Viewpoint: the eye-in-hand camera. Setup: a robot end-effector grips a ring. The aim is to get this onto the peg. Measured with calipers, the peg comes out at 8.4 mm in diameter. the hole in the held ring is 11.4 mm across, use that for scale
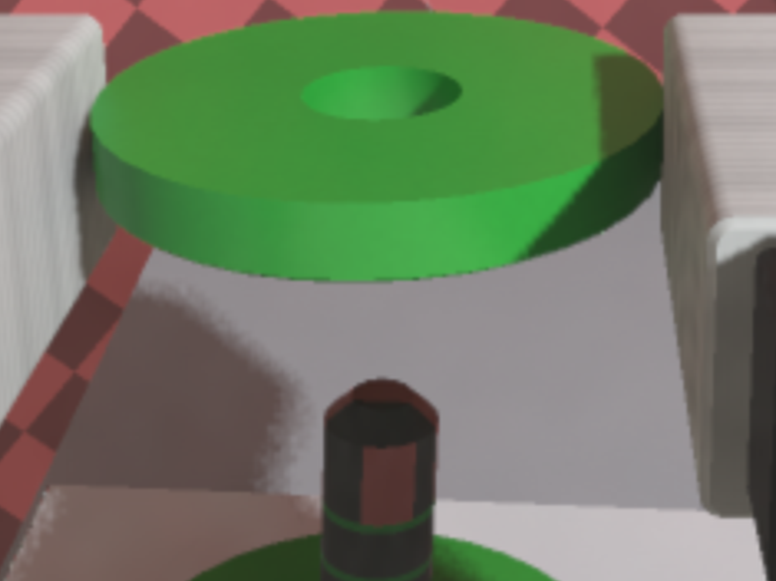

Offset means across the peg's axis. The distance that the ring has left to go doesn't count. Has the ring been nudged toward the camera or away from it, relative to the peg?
Away from it
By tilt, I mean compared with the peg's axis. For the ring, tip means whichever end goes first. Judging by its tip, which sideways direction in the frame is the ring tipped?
Right
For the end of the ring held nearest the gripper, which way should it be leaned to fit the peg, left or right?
right
